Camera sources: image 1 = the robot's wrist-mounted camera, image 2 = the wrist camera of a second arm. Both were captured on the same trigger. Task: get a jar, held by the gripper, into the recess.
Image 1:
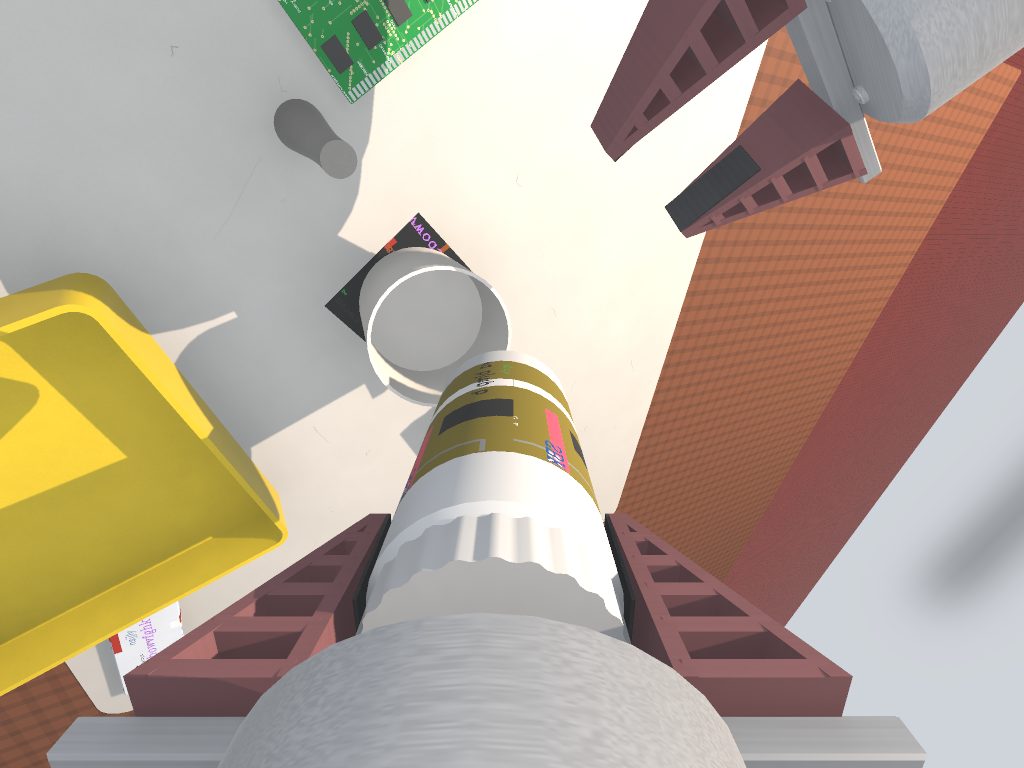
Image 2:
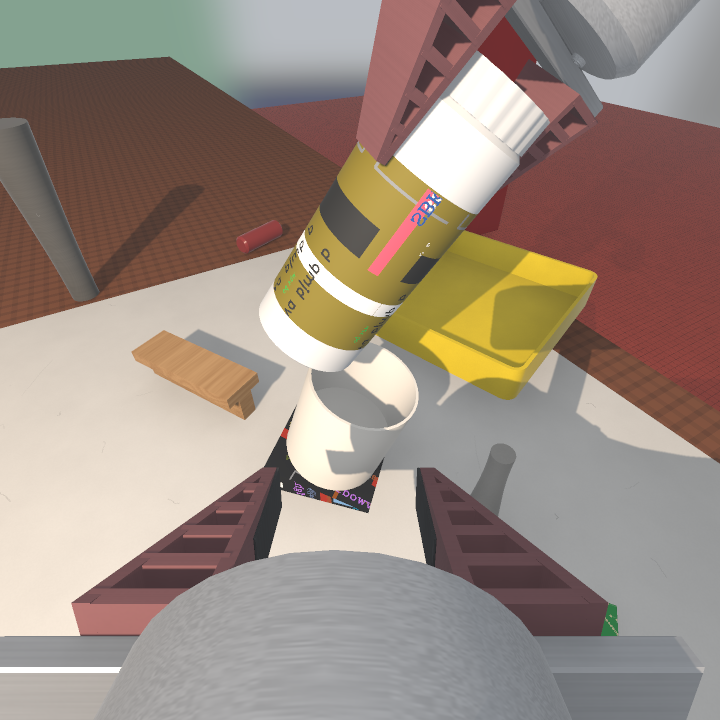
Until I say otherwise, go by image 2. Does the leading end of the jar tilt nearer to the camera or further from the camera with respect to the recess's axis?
nearer

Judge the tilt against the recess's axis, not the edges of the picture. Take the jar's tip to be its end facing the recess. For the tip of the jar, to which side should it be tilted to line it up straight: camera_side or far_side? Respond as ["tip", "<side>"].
["tip", "far_side"]

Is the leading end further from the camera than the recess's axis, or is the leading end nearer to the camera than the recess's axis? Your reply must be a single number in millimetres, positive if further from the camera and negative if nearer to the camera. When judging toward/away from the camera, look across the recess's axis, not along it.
4.6

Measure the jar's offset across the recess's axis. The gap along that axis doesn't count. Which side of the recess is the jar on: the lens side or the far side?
the far side

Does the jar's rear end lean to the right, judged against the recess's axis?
yes
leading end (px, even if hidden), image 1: (503,410)
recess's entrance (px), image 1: (442,339)
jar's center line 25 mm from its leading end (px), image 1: (502,437)
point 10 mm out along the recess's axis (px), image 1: (447,347)
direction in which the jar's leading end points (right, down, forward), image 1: [0.00, -0.32, 0.95]
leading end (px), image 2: (306,333)
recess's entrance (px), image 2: (365,381)
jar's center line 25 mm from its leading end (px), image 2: (334,294)
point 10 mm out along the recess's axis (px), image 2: (371,368)
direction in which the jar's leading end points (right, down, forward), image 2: [-0.56, 0.65, 0.52]
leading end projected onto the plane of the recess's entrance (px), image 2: (301,349)
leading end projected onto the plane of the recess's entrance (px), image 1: (495,399)
